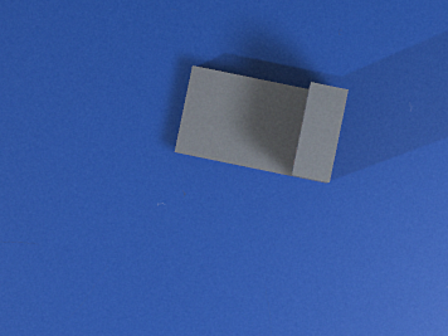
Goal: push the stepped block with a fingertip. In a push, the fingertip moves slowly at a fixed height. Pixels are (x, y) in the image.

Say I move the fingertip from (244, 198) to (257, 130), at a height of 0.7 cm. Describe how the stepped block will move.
It slides, and turns clockwise by about 35° (seen from above).
